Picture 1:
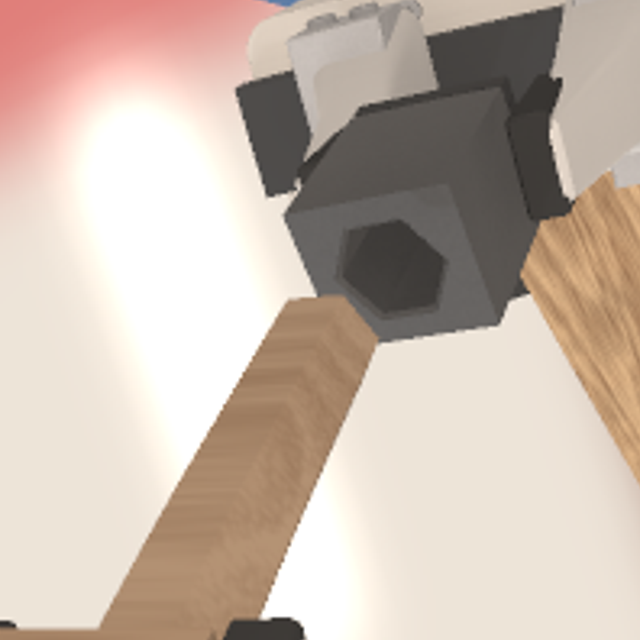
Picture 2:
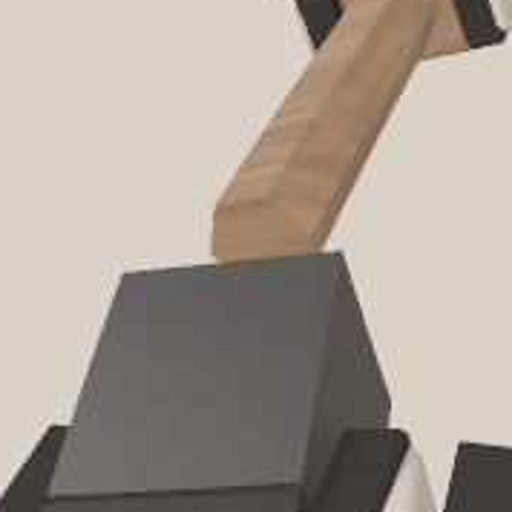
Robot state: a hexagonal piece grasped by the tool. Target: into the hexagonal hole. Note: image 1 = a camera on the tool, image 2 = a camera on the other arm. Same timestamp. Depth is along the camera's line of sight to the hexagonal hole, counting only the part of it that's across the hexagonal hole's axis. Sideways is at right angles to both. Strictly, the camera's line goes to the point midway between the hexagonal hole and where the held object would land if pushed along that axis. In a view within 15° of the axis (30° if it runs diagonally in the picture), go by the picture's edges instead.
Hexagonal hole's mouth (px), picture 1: [390, 270]
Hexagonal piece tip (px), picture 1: [324, 342]
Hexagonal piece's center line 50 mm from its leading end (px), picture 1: [187, 615]
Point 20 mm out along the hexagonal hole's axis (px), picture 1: [340, 366]
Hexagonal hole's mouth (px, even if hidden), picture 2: [259, 339]
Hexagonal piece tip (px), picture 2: [260, 245]
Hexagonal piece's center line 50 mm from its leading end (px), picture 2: [377, 45]
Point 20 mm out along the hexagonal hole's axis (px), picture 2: [291, 212]
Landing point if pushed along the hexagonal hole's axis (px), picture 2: [233, 348]
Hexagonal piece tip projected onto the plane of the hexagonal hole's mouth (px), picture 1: [365, 268]

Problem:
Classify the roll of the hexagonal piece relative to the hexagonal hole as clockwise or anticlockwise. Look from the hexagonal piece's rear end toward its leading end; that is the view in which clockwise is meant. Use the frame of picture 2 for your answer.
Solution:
Clockwise

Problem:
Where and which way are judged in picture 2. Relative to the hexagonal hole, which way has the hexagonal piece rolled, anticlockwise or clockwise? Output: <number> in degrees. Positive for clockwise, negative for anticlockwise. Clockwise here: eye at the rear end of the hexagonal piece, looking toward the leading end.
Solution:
9

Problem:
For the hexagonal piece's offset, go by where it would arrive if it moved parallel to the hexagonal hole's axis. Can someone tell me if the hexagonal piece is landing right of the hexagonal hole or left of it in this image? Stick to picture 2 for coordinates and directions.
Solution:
It's landing left of it.

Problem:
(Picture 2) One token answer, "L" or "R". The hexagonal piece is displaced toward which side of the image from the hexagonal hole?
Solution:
L

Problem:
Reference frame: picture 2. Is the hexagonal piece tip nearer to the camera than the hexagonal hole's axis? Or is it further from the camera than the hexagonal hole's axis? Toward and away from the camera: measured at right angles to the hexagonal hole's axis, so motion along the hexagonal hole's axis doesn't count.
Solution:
Further

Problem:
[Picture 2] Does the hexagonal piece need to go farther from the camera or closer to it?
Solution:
Closer to the camera, by 2.3 mm.

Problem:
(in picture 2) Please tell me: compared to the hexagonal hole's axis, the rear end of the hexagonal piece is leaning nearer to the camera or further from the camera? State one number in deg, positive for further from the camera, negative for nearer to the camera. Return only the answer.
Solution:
2

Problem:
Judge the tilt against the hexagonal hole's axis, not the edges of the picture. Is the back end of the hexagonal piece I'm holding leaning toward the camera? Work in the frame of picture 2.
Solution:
No.

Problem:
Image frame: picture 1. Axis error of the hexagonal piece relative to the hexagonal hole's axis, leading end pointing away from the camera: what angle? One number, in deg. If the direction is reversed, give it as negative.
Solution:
9

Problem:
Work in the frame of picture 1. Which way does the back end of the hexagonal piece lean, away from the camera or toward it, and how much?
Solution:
Toward the camera, 9 degrees.
